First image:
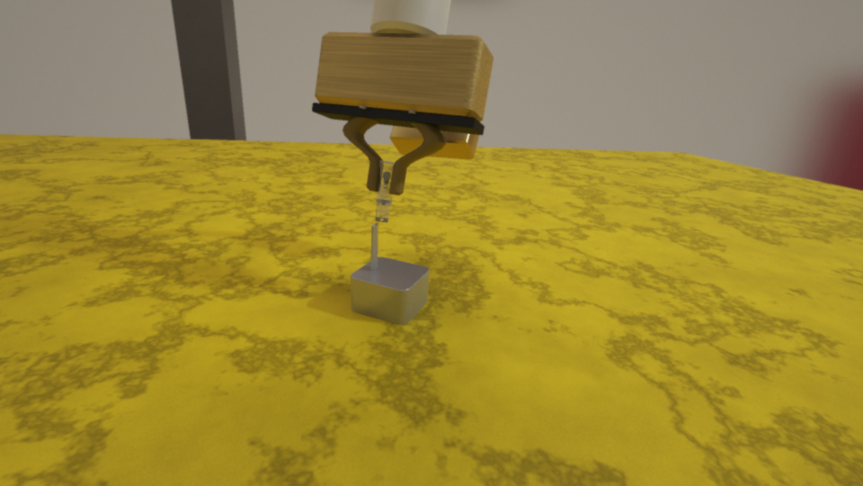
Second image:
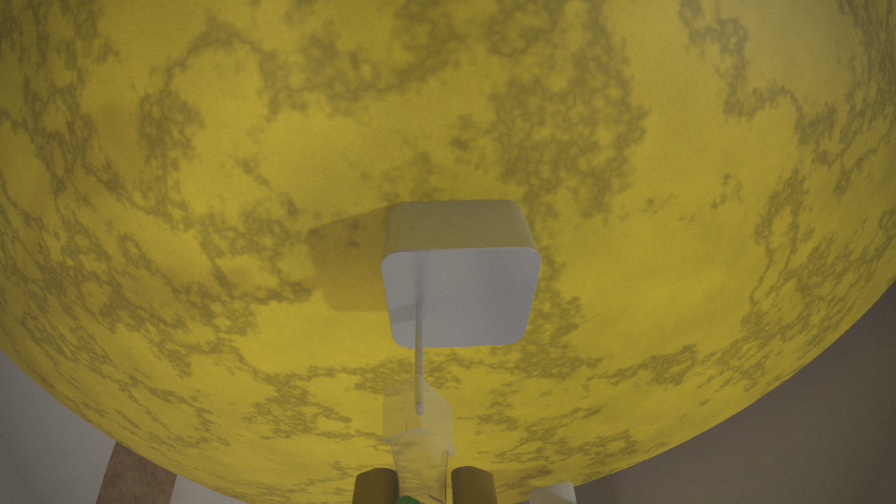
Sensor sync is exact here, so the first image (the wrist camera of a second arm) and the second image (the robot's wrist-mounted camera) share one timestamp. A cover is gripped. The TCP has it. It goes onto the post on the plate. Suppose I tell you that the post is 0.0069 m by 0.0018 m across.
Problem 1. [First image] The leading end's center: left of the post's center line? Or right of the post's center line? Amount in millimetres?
4.5 mm right
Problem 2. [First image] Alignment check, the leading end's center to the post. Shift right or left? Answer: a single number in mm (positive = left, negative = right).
4.5
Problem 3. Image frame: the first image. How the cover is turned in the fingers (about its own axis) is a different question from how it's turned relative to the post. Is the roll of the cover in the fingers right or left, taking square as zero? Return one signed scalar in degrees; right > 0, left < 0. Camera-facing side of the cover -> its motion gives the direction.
27
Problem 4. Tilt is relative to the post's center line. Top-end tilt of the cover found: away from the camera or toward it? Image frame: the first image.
The top end is tilted 5° away from the camera.
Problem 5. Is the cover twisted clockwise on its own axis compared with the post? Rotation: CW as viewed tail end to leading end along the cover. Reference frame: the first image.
no
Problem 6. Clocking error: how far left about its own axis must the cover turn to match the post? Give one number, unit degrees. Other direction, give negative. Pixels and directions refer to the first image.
27
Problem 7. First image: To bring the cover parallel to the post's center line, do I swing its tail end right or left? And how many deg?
5° left
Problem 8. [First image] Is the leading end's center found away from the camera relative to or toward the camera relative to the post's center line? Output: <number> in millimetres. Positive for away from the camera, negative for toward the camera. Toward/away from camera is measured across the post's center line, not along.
7.3
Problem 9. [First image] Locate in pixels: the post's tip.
(374, 224)
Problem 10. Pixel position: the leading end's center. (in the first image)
(381, 219)
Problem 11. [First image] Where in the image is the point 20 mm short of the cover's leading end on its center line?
(385, 189)
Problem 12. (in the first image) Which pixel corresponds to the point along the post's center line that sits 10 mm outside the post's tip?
(374, 209)
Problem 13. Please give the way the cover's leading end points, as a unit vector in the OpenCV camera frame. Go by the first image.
[-0.14, 0.95, 0.27]
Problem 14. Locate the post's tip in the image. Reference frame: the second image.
(419, 410)
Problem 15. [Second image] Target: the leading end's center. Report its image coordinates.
(418, 396)
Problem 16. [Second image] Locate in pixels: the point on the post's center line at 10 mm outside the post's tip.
(419, 449)
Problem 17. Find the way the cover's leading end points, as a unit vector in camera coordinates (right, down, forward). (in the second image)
[-0.08, -0.52, 0.85]
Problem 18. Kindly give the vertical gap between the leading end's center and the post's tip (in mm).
1.0
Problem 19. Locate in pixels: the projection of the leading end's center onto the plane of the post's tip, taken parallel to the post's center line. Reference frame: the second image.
(418, 392)
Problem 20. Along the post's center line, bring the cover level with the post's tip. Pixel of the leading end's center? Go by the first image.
(381, 221)
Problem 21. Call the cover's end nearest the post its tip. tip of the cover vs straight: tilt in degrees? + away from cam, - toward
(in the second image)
+7°
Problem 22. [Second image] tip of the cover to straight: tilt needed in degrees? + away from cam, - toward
-7°
